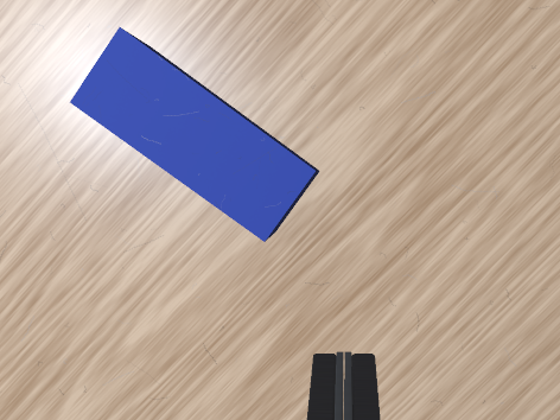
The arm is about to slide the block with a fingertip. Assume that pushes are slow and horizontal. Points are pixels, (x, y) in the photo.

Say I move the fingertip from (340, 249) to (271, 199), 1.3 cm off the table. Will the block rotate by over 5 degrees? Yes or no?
No
